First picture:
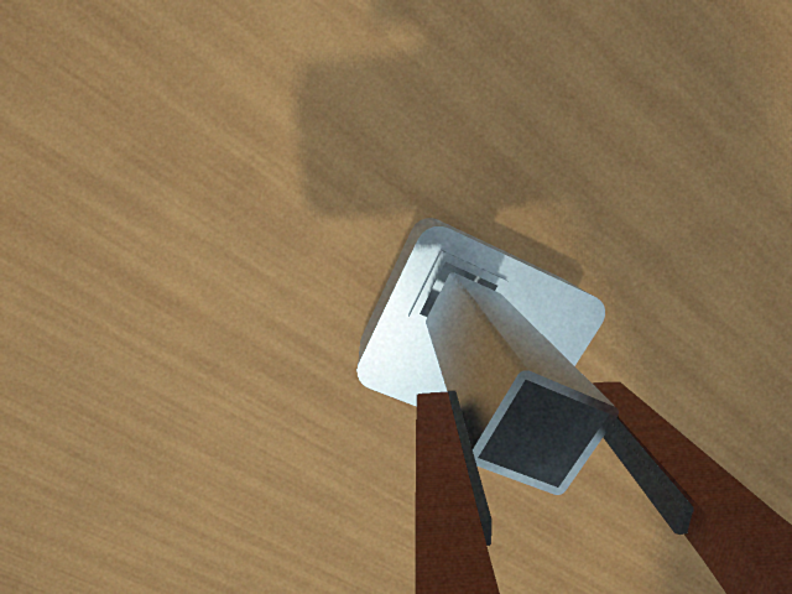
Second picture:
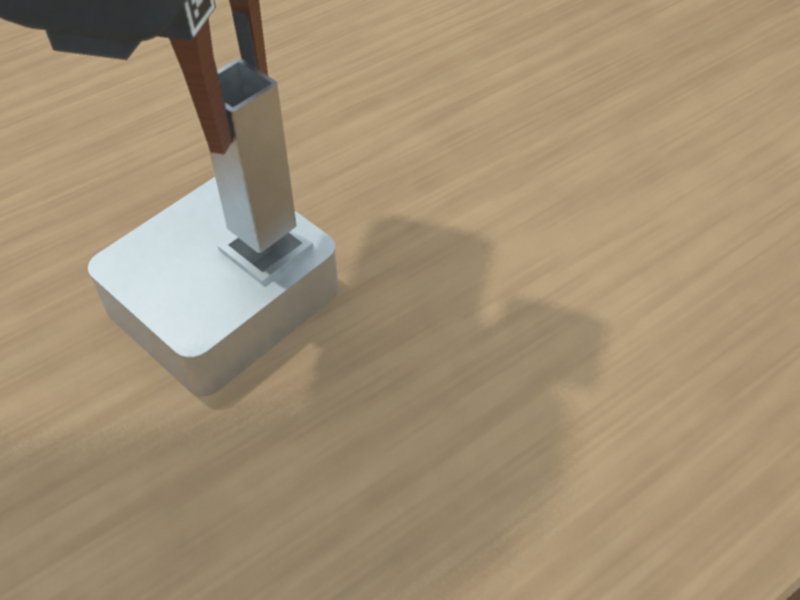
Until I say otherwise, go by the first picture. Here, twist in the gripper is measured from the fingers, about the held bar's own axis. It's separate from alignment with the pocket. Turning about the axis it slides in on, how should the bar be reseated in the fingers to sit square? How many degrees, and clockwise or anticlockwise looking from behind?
28 degrees anticlockwise
